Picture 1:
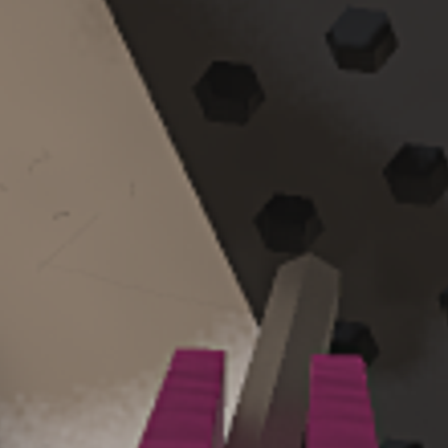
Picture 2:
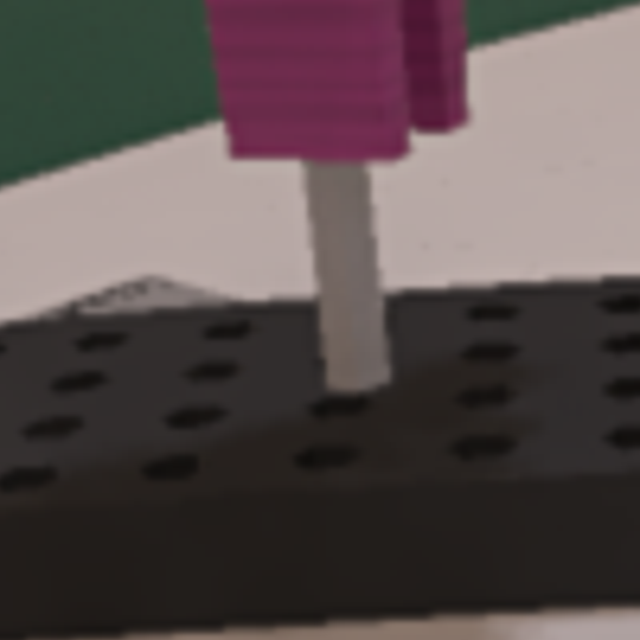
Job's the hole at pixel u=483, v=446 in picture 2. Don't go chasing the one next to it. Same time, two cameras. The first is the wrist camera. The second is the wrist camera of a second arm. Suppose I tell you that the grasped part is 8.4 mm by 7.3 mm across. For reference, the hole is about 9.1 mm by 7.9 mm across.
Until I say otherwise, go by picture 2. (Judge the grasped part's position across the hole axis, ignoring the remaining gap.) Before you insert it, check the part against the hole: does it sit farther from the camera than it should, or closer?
Farther
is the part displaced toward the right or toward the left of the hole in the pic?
toward the left
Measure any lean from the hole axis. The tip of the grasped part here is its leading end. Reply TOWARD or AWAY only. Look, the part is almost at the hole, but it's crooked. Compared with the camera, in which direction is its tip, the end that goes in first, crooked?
AWAY
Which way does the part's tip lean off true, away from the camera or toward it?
Away
